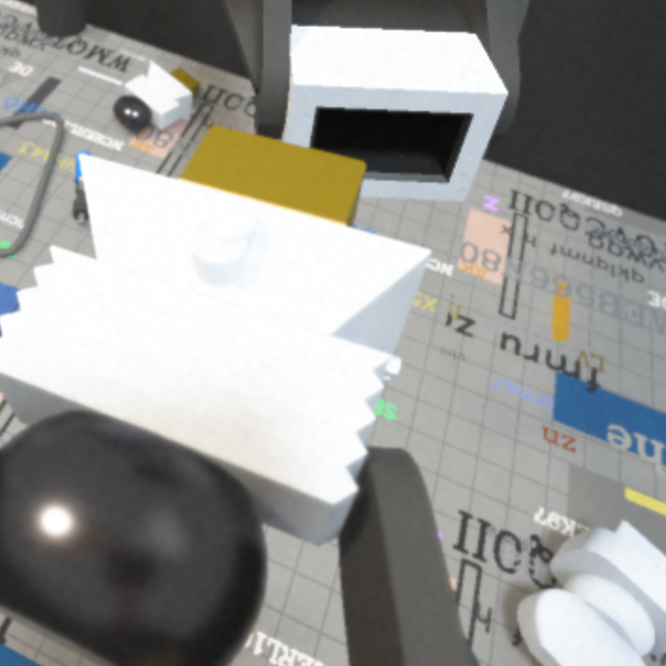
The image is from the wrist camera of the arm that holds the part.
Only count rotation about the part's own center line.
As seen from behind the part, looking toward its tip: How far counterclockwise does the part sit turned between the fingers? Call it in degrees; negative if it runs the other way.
3
